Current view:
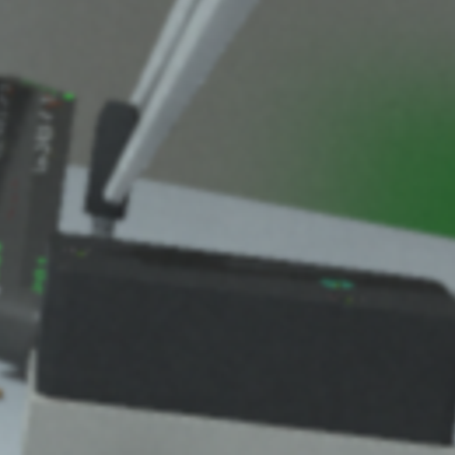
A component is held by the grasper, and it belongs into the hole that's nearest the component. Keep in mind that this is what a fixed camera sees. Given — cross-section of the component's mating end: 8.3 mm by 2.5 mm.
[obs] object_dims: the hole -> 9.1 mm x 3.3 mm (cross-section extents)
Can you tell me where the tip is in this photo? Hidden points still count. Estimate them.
[100, 236]
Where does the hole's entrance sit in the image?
[80, 251]
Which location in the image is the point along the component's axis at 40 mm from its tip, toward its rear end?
[119, 117]
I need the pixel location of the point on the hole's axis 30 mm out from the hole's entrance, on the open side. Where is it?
[92, 160]
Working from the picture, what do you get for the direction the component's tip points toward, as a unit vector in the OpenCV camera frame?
[-0.14, 0.95, 0.28]
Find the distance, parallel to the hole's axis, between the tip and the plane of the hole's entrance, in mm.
5.4 mm
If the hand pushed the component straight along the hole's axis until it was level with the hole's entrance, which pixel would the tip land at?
[98, 252]
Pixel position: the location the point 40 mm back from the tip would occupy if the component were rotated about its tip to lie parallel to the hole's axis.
[117, 114]
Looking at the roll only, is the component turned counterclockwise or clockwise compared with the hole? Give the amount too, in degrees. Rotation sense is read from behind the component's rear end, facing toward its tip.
Hard to tell from this view: probably between 41° clockwise and 23° counterclockwise. I'd look again from closer, or from another side.
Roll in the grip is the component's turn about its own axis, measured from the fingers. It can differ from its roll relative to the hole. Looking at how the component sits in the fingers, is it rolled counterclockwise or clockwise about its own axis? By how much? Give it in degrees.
Hard to tell from this view: probably between 50° clockwise and 13° counterclockwise. I'd look again from closer, or from another side.
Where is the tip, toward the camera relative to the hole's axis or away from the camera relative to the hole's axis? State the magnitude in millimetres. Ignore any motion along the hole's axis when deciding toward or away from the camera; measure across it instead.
Can't tell exactly from this view: probably between 15.0 mm toward and 10.0 mm away. I'd look again from closer, or from another side.
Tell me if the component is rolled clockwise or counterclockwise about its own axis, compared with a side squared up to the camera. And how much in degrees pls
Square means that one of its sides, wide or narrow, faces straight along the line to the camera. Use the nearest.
Unclear from this view: probably between 30° clockwise and 34° counterclockwise. A closer look or another angle would help.
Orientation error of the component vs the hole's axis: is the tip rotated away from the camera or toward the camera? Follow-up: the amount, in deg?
Hard to tell from this view: probably between 14° toward and 18° away. I'd look again from closer, or from another side.
